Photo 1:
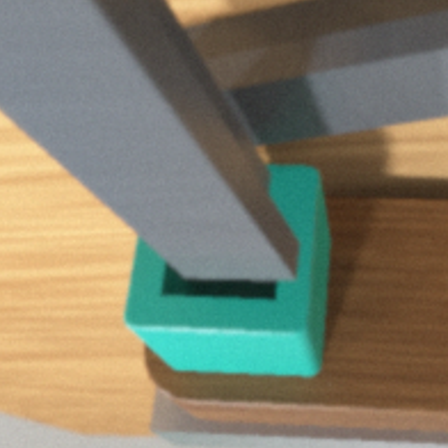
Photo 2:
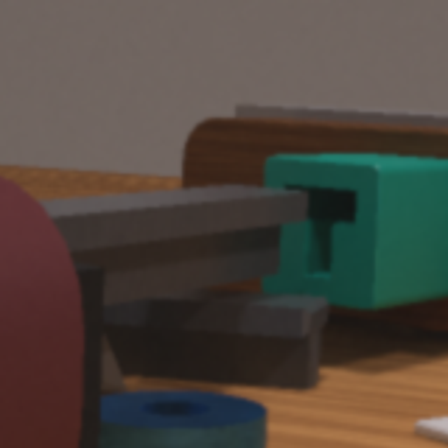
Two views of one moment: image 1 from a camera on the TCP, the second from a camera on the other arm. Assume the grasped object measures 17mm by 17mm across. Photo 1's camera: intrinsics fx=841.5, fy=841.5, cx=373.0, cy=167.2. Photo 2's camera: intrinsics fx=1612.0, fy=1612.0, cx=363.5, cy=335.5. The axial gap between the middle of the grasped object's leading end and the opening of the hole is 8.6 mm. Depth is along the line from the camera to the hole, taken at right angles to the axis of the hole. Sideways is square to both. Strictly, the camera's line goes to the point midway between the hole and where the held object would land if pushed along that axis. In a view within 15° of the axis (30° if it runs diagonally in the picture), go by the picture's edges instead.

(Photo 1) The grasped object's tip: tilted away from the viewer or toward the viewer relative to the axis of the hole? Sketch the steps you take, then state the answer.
Tip at (249, 228)
50 mm back along its center line: (114, 49)
If it were straight, that would be at (179, 49)
The difference has a component of 26.7 px away from the viewer
At about 8.38 px/mm, that's 26.7 / 8.38 = 3.2 mm
Its tail end leans asin(3.2 / 50) = 4° that way, so its tip points toward the viewer
Final answer: toward
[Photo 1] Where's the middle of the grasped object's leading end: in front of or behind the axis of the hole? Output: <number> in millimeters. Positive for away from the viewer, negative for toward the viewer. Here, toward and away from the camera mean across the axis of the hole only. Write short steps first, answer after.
Photo 1: tip at (249, 228), hole at (224, 242)
Photo 2: tip at (271, 230), hole at (318, 232)
Let g be the gap along the axis, d the offset away from photo 1's camera, and s the offset to the right in photo 1
s ≈ 4.4 mm
In photo 1 it looks 0.4 mm out along the axis: 0.38 g + 0.93 d - 0.04 s = 0.4
In photo 2 it looks 9.3 mm out along the axis: 0.6 g - 0.26 d + 0.76 s = 9.3
Solving: g = 8.7 mm, d = -2.9 mm
Final answer: -2.9
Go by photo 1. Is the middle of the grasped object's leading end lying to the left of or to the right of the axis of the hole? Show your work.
Tip at (249, 228), hole at (224, 242)
Gap along the axis ≈ 8.6 mm
Pushed straight in, it lands at (257, 246)
Its miss has a component of 27.8 px to the right
Scale that way ≈ 6.25 px/mm
Offset = 27.8 / 6.25 = 4.4 mm
Final answer: right
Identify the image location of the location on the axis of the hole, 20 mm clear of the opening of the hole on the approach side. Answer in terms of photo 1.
(201, 195)
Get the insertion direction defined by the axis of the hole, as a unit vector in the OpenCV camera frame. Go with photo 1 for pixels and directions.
[0.01, 0.42, 0.91]
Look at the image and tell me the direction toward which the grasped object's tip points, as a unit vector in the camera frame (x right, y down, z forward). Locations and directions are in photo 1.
[0.14, 0.42, 0.90]
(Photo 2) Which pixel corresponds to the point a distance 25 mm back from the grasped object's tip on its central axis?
(204, 239)
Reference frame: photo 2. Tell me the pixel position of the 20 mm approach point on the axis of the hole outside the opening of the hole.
(257, 238)
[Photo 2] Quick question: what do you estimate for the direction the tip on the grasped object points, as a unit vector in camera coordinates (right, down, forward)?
[0.46, -0.13, 0.88]
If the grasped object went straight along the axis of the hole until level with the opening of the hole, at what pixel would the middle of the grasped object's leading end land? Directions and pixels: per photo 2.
(297, 227)
